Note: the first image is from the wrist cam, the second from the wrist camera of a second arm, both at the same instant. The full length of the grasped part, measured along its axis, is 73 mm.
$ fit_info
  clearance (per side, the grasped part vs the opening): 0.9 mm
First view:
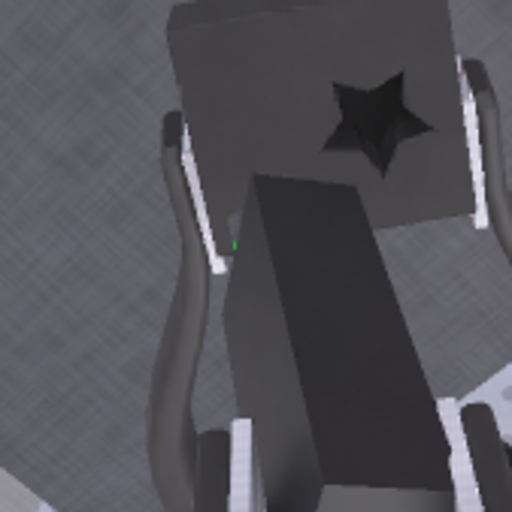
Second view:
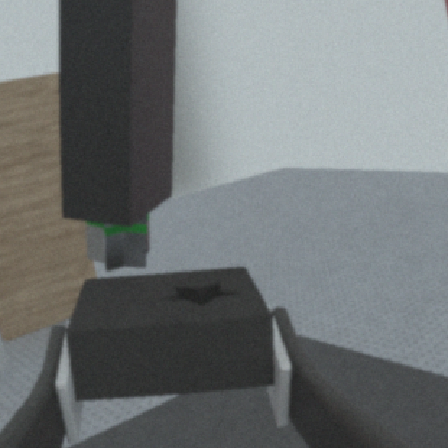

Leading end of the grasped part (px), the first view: (276,208)
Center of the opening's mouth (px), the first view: (375,122)
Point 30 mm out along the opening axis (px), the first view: (393,199)
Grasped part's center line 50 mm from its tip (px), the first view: (331,426)
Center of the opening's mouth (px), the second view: (199,292)
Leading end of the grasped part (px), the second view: (120,260)
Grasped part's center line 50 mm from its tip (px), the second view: (121,16)
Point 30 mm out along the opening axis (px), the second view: (190,159)
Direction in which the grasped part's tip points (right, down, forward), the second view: [-0.02, 0.93, 0.38]
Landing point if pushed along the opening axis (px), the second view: (125,307)
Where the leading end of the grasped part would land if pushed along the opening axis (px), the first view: (275,181)
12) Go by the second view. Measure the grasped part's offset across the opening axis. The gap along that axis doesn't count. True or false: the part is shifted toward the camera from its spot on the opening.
True
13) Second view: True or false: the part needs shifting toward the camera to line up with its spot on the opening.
False
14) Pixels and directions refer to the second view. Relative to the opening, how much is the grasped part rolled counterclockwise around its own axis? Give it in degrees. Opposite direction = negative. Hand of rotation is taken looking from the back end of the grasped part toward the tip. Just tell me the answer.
-22
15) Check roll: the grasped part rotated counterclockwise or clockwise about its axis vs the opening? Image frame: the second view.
Clockwise
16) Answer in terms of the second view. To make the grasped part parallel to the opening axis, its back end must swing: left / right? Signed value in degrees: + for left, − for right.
5
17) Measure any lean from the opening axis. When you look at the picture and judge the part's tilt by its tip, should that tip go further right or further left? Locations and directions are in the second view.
The tip should go further right.
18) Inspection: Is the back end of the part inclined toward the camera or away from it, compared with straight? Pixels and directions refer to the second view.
The back end is inclined 8° toward the camera.
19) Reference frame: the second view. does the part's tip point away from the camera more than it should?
yes
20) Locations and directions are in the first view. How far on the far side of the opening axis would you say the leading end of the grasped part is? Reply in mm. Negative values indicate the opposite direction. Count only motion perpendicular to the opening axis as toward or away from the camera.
7.6
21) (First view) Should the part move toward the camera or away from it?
toward
